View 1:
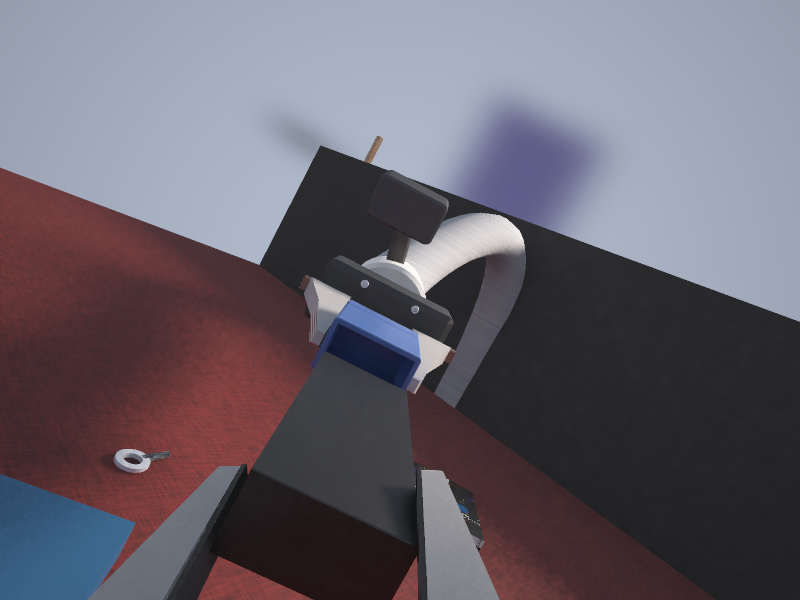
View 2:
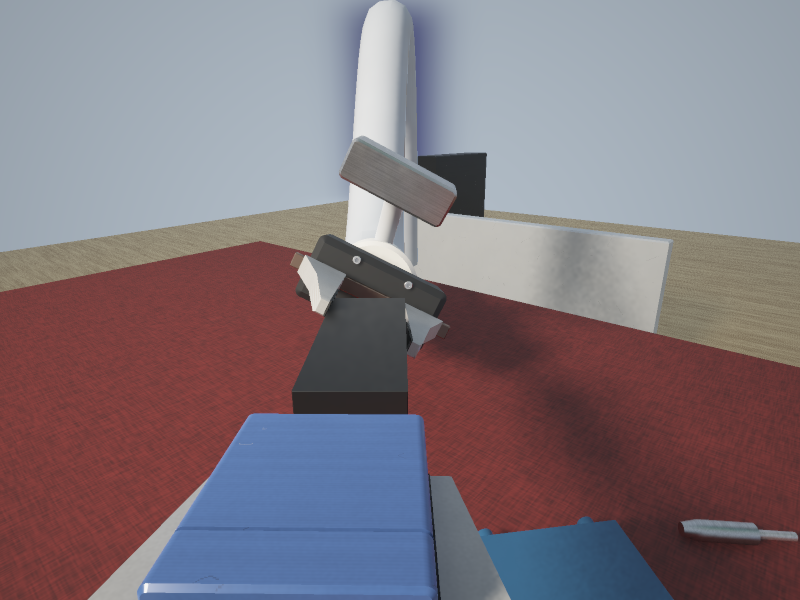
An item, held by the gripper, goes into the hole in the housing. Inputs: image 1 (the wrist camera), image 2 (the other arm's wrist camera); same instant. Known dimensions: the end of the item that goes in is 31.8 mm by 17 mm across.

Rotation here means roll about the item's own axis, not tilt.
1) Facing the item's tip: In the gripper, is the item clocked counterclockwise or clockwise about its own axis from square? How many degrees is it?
counterclockwise, 26°

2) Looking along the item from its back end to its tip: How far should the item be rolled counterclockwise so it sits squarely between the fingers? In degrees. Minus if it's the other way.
26

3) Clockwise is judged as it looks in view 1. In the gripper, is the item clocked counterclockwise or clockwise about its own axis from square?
clockwise

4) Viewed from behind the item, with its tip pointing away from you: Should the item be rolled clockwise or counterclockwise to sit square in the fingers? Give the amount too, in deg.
counterclockwise, 26°
